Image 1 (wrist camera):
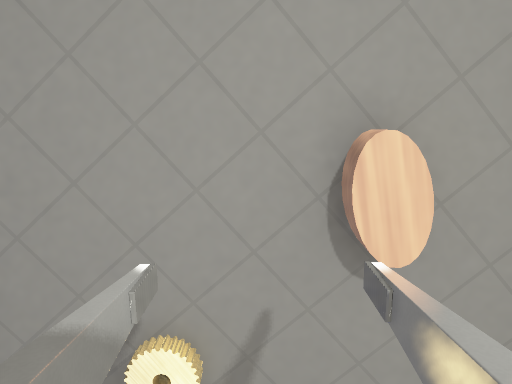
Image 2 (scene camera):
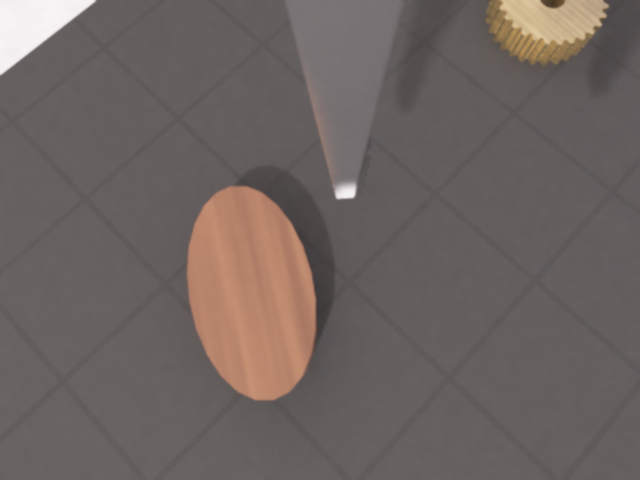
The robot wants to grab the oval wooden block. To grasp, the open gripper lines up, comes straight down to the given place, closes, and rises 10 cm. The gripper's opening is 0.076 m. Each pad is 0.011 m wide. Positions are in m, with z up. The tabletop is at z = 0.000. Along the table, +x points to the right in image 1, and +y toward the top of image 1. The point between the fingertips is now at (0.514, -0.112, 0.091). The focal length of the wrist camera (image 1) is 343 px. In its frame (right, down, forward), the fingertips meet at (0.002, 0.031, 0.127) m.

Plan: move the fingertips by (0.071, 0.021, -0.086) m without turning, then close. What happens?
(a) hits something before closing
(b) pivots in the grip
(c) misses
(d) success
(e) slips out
d

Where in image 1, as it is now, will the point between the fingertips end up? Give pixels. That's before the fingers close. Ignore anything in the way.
(377, 182)
